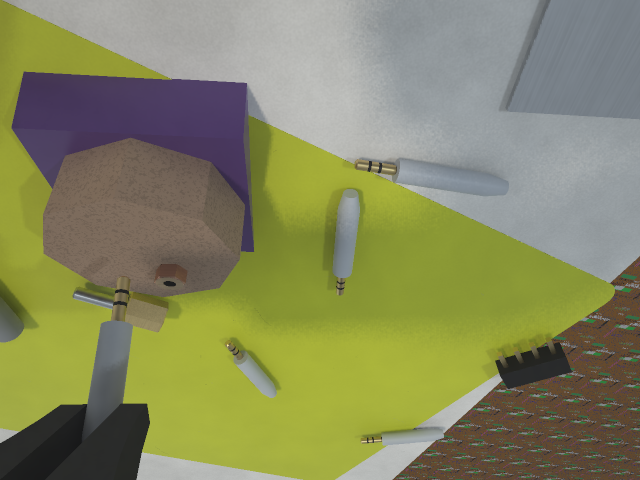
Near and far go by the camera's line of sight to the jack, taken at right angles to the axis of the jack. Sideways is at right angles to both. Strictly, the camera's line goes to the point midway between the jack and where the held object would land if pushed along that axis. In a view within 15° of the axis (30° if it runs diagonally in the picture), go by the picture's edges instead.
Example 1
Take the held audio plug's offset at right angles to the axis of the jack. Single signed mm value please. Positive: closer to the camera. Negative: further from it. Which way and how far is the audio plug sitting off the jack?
14.7
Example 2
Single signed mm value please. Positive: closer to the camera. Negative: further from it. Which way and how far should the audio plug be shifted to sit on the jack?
-14.7
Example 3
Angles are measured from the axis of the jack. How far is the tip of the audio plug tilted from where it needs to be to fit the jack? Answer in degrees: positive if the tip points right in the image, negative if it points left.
-4°
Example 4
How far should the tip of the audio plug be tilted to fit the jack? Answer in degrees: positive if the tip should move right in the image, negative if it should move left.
+4°
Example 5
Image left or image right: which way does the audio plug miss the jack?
Image left
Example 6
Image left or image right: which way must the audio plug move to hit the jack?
Image right
